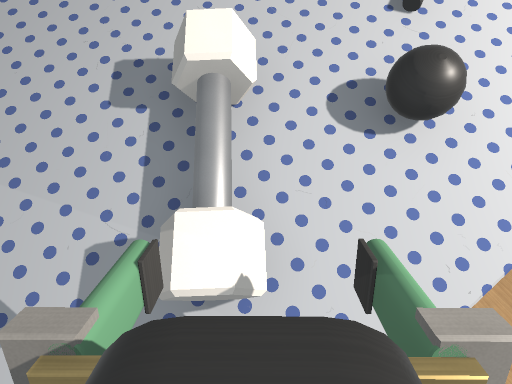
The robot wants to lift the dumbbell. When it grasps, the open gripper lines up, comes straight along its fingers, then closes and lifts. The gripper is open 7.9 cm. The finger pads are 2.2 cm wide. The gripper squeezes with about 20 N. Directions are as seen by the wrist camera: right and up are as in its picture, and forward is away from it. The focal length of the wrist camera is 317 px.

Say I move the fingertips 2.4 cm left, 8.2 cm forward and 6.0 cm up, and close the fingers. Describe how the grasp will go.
It's held firmly, and lifts cleanly.

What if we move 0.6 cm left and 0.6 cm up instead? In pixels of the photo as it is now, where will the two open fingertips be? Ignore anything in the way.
(146, 248) and (340, 248)

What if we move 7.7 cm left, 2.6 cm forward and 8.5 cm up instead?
(19, 78) and (179, 76)

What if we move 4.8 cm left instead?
(44, 263) and (237, 263)

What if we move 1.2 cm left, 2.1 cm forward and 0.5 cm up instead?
(150, 242) and (316, 242)
